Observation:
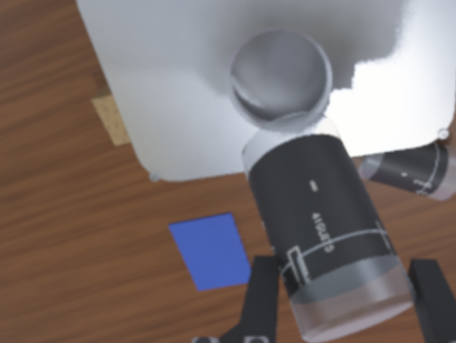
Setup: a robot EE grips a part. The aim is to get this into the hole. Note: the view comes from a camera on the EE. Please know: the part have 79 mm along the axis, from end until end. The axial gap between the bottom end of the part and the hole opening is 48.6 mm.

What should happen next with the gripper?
Swing the part's back end 17 degrees left and 31 degrees closer to the camera, pivoting on its leading end. Shift the part 3.1 mm left and 9.5 mm closer to the camera. Then slide it straight in.
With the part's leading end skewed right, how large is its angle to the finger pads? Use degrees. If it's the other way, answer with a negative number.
-20
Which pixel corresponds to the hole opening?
(279, 83)
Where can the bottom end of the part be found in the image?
(288, 143)
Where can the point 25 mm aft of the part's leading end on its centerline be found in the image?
(308, 193)
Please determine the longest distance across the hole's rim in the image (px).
98
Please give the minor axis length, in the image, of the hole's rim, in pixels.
97
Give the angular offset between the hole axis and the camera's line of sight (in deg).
19
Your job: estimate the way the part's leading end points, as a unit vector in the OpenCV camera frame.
[-0.32, -0.86, 0.40]
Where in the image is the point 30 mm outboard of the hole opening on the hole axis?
(279, 105)
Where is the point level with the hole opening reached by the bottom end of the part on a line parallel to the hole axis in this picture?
(285, 101)
